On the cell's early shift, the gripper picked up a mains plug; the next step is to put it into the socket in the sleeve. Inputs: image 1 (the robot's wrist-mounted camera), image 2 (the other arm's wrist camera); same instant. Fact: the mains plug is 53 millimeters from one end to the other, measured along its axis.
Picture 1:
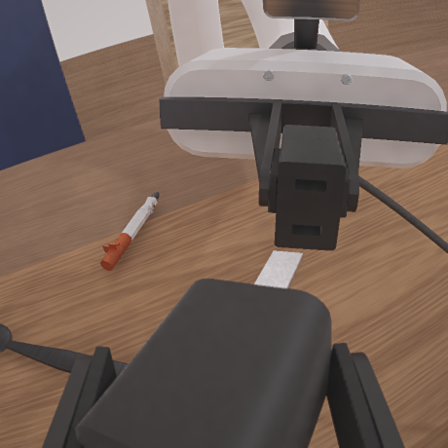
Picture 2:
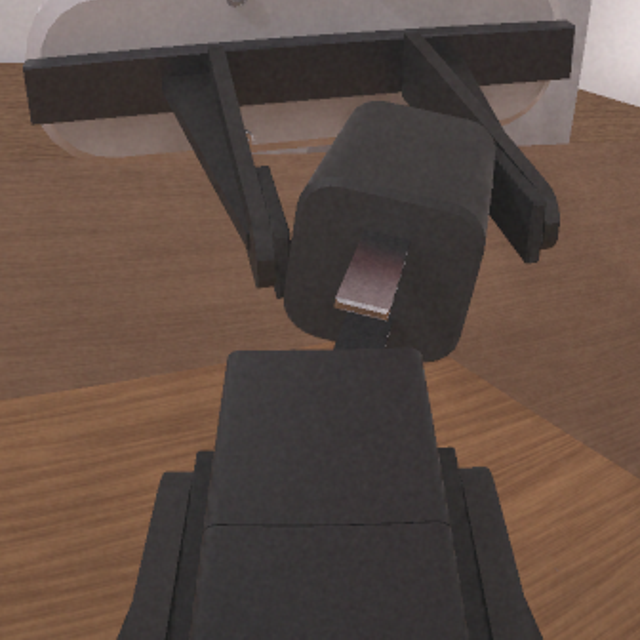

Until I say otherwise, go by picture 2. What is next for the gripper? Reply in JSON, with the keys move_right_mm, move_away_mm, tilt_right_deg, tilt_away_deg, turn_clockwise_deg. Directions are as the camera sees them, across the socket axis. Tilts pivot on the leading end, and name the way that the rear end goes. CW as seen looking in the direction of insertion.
{"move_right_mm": -3.1, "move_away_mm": -5.8, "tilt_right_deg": -14, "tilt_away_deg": -3, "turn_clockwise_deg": 9}

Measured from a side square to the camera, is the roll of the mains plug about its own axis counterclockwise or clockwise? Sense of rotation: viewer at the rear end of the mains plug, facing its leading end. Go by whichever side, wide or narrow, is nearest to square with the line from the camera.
clockwise

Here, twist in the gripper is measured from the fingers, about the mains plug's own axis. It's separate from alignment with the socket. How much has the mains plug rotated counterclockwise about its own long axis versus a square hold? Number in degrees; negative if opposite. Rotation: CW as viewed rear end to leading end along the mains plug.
+9.8
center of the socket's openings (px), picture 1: (308, 208)
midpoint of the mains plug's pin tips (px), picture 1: (291, 278)
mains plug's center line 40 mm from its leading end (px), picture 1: (210, 434)
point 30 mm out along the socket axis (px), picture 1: (308, 281)
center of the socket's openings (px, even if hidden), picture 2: (325, 451)
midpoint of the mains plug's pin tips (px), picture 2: (352, 353)
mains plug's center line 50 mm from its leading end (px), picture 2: (411, 184)
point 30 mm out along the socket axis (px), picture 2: (323, 277)
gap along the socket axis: 22 mm
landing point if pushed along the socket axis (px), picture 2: (360, 491)
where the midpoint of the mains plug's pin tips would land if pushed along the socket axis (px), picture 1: (294, 227)

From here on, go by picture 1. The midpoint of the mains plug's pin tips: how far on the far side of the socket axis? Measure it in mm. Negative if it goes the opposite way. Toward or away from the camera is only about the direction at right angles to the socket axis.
+5

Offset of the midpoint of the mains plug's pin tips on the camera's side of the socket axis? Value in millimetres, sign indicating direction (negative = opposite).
-5
